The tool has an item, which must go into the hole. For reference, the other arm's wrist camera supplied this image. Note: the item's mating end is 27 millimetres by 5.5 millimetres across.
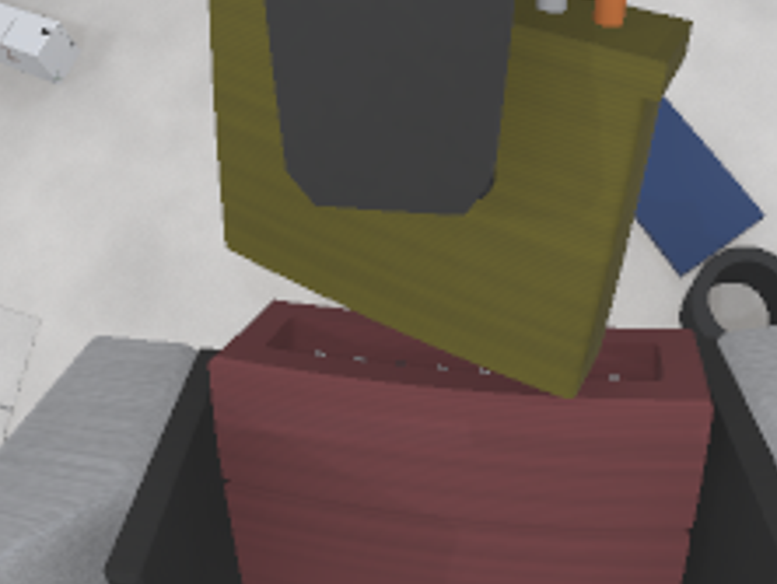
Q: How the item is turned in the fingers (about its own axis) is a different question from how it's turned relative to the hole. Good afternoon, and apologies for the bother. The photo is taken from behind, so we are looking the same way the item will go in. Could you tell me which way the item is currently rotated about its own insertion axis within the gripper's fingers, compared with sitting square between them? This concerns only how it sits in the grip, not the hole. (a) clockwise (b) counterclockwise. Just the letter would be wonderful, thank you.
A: a
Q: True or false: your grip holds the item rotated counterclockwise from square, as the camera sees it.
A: False
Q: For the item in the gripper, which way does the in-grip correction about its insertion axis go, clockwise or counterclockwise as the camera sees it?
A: counterclockwise
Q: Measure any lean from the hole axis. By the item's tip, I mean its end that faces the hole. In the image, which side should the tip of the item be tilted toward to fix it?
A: Right
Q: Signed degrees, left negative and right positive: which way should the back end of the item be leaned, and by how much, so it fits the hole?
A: -3.4°
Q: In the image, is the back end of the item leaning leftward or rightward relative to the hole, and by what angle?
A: Rightward, 3.4°
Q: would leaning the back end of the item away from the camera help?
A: yes
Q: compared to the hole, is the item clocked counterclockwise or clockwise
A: clockwise
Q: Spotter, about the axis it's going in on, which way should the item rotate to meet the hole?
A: Counterclockwise
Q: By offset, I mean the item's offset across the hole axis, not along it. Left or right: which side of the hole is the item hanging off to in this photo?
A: left
